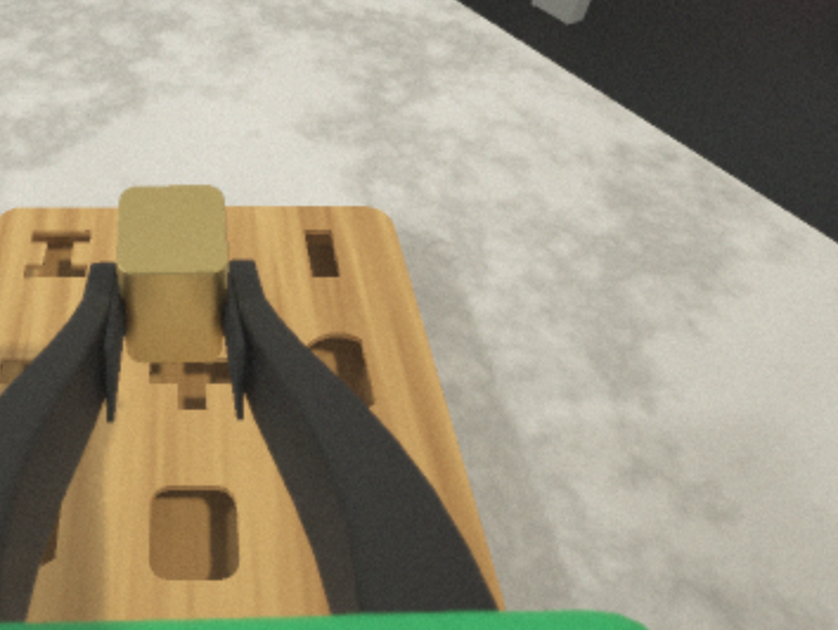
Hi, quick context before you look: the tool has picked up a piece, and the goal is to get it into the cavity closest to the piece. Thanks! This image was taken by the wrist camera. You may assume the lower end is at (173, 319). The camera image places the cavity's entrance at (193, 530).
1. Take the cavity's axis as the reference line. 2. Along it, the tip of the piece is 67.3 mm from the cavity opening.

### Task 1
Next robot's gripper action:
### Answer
Tilt the piece's back end 6° to the far side, pivoting on its lower end. Move the piece 4.5 mm right and 14.4 mm to the near side. Then slide it straight in.
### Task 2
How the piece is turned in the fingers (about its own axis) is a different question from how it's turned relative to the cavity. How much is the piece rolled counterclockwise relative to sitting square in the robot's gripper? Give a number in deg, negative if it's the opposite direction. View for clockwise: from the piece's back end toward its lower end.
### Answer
0
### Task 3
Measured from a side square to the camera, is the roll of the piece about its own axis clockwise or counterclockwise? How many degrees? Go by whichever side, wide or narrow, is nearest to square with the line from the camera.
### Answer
0°
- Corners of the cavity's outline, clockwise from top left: (150, 485), (235, 485), (241, 579), (147, 579)
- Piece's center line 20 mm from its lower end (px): (172, 264)
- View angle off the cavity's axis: 22°
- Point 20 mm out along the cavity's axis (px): (194, 494)
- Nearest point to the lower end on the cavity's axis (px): (196, 382)
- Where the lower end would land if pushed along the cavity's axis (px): (176, 473)
